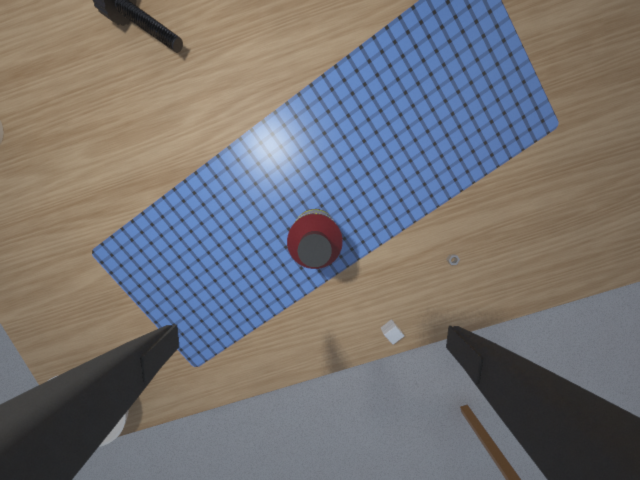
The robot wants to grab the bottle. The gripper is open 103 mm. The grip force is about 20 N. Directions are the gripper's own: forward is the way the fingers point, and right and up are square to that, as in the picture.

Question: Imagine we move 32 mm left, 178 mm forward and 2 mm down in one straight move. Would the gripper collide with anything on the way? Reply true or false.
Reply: true

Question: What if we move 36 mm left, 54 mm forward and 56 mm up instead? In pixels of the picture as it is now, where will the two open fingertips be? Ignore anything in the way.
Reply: [157, 186] and [344, 189]

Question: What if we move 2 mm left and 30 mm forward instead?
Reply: [207, 301] and [412, 303]

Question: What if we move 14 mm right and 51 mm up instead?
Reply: [206, 199] and [502, 203]

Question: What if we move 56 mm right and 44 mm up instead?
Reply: [328, 221] and [614, 224]

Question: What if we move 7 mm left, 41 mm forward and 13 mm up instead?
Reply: [206, 269] and [397, 271]

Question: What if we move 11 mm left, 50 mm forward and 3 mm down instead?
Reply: [207, 291] and [384, 292]

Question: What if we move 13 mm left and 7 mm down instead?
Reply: [147, 352] and [412, 353]

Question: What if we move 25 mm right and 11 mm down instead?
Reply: [246, 361] and [506, 361]
